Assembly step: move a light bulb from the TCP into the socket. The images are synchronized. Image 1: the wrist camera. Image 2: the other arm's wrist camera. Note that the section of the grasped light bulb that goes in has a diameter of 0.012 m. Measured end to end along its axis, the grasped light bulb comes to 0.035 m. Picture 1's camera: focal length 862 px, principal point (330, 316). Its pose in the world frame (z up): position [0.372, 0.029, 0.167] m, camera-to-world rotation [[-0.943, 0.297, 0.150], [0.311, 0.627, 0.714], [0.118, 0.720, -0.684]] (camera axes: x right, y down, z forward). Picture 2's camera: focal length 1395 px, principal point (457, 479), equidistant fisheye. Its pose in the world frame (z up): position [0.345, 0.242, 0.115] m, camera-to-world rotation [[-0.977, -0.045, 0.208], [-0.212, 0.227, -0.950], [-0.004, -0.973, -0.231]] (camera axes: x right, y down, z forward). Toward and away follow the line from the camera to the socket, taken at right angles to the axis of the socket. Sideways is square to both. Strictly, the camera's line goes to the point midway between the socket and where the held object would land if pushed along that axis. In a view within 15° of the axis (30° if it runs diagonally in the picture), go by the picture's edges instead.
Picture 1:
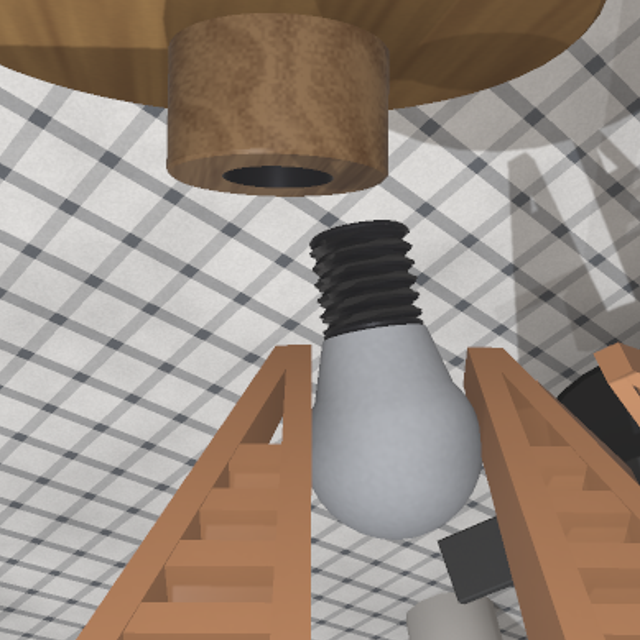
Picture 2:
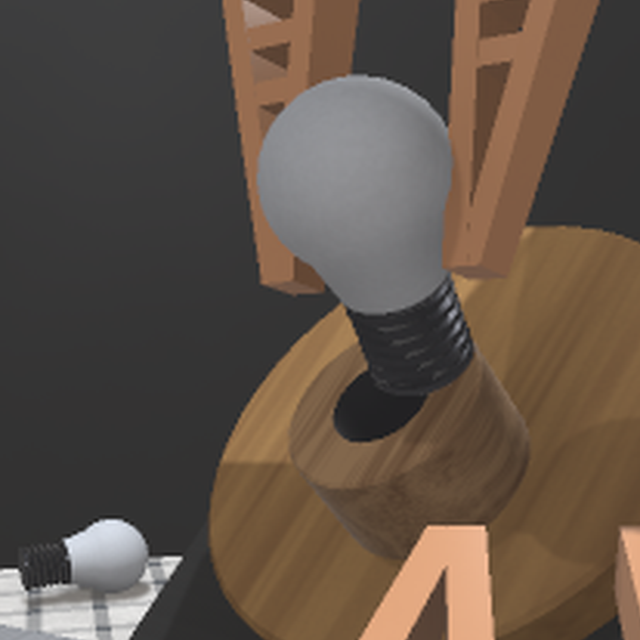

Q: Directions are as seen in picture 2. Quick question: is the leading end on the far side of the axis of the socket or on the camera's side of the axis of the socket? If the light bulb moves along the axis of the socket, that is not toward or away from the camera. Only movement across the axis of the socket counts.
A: Camera's side
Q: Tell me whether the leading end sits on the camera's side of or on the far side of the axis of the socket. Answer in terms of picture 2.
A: Camera's side
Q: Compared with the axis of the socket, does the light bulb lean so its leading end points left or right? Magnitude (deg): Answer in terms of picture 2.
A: Left, 11 deg
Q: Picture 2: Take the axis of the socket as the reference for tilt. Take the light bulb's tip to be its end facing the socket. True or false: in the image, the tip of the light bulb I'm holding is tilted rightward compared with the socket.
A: False
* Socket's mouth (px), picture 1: (278, 177)
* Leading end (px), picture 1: (358, 234)
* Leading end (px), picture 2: (423, 362)
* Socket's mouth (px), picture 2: (381, 399)
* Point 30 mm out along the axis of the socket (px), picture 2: (248, 214)
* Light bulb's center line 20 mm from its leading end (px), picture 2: (371, 215)
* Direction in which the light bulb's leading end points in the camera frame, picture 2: [0.24, 0.69, 0.69]
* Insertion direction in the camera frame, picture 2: [0.42, 0.60, 0.68]
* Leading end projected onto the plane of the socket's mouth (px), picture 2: (448, 399)
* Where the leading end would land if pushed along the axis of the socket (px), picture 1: (358, 179)
